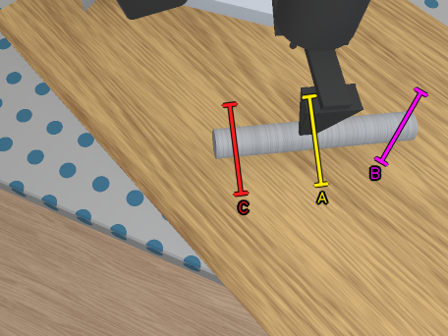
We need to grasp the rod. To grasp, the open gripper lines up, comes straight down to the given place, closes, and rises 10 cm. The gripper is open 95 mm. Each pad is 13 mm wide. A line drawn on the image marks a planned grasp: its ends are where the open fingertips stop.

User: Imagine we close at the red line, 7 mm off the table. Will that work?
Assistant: Yes
